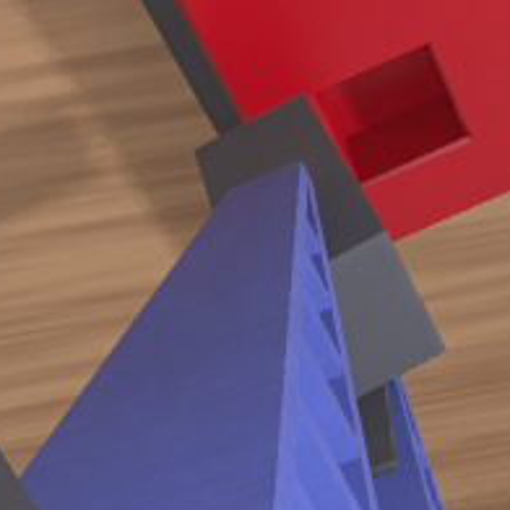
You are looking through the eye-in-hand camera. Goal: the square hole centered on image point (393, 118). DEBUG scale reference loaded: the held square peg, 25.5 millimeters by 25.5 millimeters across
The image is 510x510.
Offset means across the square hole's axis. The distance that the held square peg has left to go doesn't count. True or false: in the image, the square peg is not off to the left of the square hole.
False
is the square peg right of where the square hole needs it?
no
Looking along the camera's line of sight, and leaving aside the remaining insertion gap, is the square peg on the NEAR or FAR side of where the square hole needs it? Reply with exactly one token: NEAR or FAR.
NEAR
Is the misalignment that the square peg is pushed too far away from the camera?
No
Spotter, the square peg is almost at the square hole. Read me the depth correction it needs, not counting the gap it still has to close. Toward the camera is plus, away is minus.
-8 mm
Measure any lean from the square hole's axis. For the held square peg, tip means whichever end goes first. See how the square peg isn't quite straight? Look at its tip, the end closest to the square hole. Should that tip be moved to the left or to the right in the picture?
Right
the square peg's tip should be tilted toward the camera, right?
yes
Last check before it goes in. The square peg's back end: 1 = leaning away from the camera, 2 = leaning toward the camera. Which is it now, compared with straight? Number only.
2
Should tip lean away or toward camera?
toward
